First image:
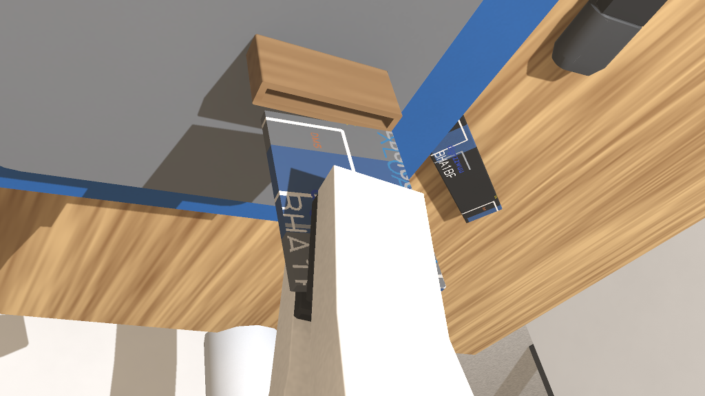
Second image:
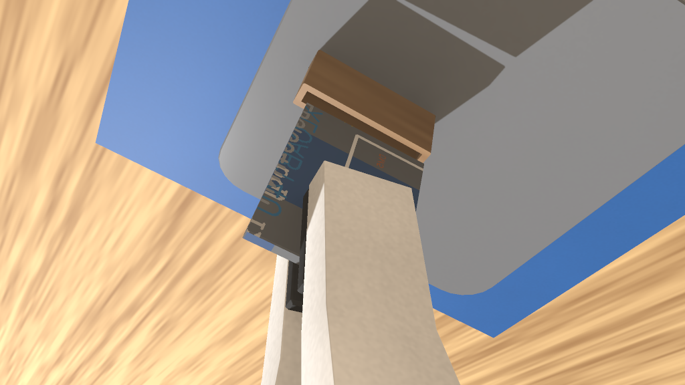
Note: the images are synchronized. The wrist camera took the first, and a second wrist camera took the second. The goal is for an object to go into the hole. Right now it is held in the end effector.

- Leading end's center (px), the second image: [364, 136]
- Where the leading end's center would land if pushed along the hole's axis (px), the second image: [367, 126]
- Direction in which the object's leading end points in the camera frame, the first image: [-0.21, -0.79, 0.57]
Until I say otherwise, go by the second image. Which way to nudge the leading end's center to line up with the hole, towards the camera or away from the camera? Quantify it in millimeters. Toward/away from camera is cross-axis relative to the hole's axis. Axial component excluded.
Away, 0.6 mm
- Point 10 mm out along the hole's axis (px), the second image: [352, 162]
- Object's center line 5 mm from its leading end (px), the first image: [335, 146]
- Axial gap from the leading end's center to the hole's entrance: 3.1 mm
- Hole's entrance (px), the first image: [331, 109]
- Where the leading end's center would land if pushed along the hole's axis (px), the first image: [326, 112]
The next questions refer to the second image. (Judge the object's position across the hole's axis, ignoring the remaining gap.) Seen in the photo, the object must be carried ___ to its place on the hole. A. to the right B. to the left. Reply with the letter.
B
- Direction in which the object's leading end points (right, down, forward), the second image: [0.21, -0.66, 0.72]
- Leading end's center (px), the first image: [329, 125]
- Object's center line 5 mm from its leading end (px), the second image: [359, 153]
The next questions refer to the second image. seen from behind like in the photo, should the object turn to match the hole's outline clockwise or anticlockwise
clockwise
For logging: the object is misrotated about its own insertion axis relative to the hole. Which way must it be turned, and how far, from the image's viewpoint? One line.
clockwise 2 degrees
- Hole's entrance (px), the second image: [362, 128]
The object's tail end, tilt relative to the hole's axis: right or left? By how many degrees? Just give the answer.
Left, 1 degree
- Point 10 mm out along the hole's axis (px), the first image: [341, 152]
